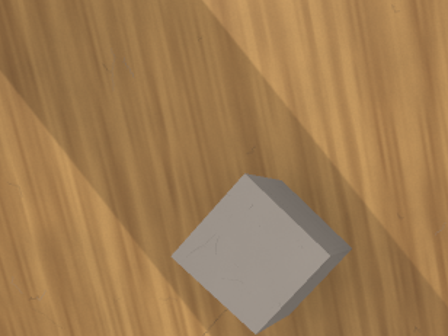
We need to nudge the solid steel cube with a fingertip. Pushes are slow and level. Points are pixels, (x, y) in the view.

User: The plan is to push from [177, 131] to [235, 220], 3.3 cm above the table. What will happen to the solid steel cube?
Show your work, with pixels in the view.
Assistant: In the view, it goes mostly down.
The center of mass is at [269, 252]. Projected to the push's height, it's at [258, 254].
The push's line passes through the center of mass.
Pushing down, through the center of mass, slides it with almost no turn.
Answer: It slides along with almost no turn.
